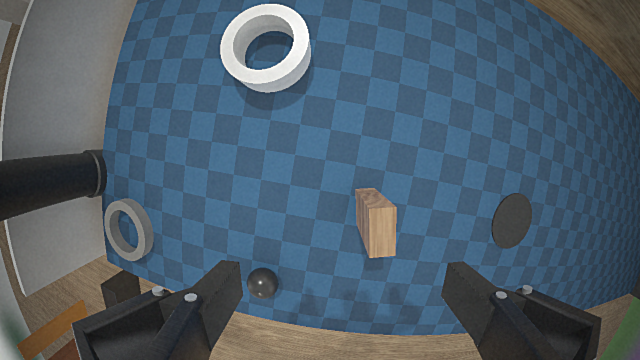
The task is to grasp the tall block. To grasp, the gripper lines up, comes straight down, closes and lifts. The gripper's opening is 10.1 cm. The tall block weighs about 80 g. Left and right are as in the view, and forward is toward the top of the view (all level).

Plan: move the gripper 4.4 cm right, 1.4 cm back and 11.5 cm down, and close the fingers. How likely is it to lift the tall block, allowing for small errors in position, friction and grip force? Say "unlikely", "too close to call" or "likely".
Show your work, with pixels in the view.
Open fingertips: (330, 232) and (433, 231)
Their height above the table: 10.5 cm
Way in: clear.
The fingers overlap it by 0.6 cm from their tips.
Width at the pads: 2.5 cm
Once gripped, the pads press on it head-on.
Weight: about 80 g
Center of mass: (372, 217), 0.2 cm horizontally from the middle of where it's gripped
The pads can hold that.
Answer: likely

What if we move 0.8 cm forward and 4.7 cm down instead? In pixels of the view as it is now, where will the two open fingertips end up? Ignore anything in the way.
(263, 233) and (416, 235)

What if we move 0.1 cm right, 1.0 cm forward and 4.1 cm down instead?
(262, 233) and (421, 235)
